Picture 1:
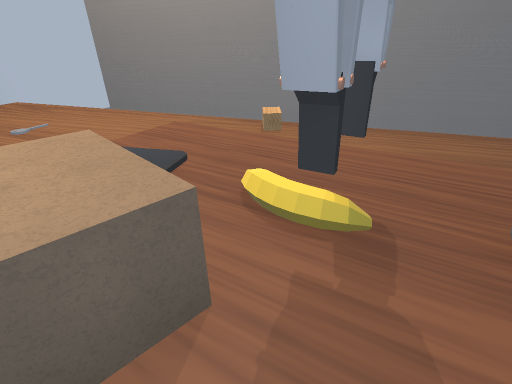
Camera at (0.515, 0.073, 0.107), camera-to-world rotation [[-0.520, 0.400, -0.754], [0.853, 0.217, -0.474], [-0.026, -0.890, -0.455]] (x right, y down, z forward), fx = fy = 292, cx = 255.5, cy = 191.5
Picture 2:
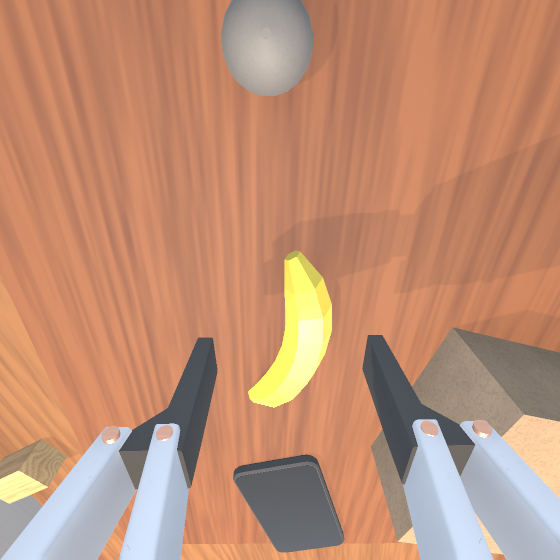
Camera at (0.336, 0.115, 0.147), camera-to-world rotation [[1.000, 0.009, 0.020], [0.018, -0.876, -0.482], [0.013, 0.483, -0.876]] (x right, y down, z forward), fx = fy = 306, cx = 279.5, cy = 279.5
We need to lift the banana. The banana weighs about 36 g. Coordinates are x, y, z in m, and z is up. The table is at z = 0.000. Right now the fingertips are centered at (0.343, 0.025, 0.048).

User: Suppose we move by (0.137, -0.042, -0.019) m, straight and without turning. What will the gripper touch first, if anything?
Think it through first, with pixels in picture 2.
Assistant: Path of the gripper's tip: (290, 354) to (530, 388)
Height above the table: 0.048 m to 0.028 m
After 0.063 m, a finger hits the box at (557, 459).
Answer: The box
